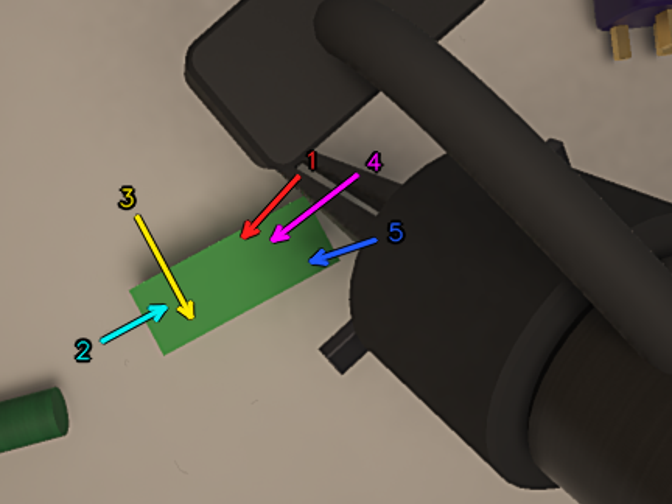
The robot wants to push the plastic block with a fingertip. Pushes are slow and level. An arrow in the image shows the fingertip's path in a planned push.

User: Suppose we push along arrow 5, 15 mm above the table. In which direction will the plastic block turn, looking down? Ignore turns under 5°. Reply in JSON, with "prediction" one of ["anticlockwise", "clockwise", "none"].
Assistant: {"prediction": "none"}
